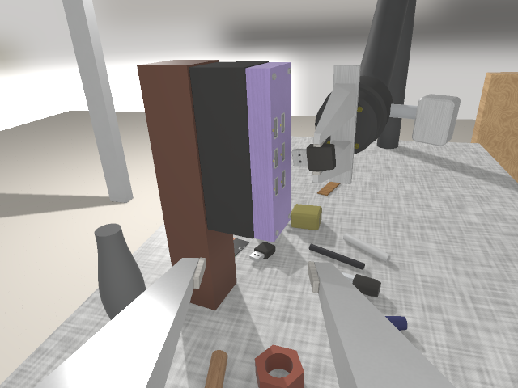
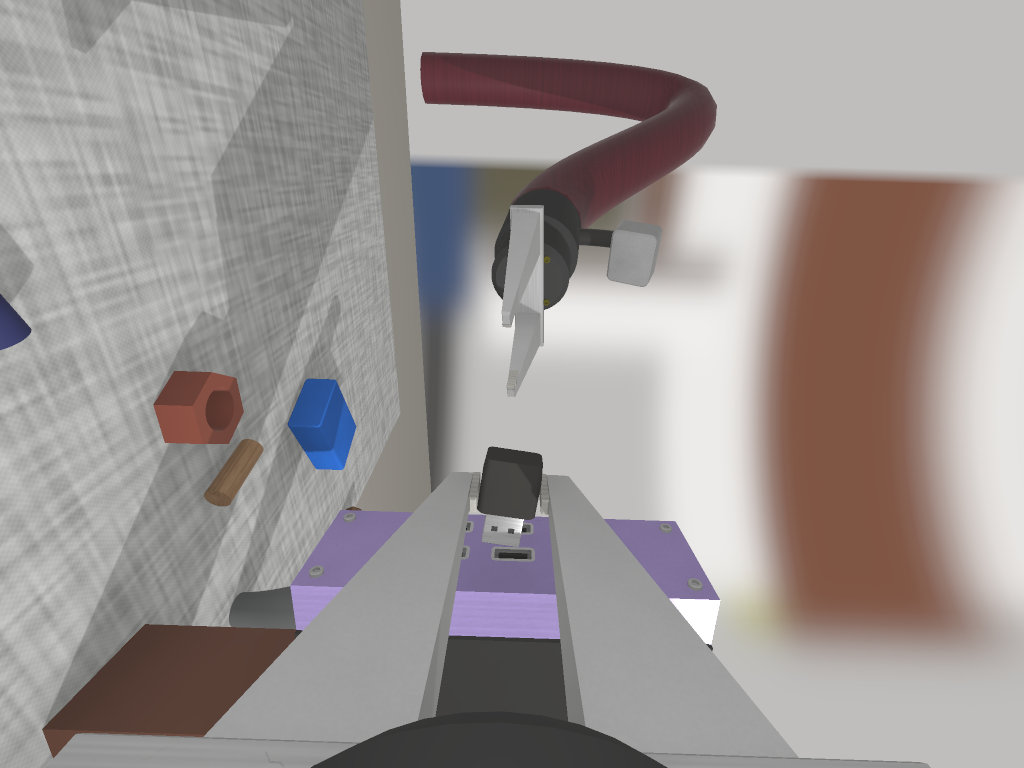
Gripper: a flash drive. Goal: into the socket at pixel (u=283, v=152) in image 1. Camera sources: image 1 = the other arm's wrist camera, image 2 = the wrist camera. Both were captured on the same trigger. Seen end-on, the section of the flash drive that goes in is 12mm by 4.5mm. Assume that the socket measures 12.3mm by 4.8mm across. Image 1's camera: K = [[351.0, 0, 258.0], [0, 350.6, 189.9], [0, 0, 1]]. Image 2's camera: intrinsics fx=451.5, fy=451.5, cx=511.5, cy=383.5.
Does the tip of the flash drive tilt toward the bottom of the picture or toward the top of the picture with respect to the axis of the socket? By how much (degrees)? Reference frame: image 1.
down, 7°
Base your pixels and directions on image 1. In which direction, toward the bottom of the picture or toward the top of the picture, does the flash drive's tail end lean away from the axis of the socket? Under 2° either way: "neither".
up
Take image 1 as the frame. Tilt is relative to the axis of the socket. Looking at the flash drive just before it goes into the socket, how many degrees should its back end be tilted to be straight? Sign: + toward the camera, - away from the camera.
-3°
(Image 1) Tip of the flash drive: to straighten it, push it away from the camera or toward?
Toward
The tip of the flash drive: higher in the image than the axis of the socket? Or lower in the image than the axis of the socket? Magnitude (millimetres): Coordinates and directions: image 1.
lower, 3.1 mm
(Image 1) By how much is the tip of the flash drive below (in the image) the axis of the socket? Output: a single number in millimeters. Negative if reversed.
3.1
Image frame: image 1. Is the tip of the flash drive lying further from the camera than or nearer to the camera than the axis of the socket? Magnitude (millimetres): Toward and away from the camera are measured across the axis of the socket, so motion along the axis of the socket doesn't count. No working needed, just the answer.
further, 4.1 mm
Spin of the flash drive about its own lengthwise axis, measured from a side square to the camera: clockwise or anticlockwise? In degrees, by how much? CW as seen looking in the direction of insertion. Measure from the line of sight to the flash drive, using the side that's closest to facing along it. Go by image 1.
Hard to tell from this view: probably between 14° anticlockwise and 44° anticlockwise. I'd look again from closer, or from another side.
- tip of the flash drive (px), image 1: (293, 157)
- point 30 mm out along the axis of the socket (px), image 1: (323, 156)
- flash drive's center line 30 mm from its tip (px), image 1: (333, 156)
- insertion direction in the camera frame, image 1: [-0.91, -0.14, 0.39]
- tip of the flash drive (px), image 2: (500, 540)
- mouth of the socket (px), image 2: (513, 554)
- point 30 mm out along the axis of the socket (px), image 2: (516, 473)
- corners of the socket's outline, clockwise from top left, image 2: (494, 548), (531, 549), (531, 559), (494, 558)
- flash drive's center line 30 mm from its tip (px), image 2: (514, 457)
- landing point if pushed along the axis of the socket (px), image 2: (499, 559)
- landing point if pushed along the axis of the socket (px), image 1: (284, 156)
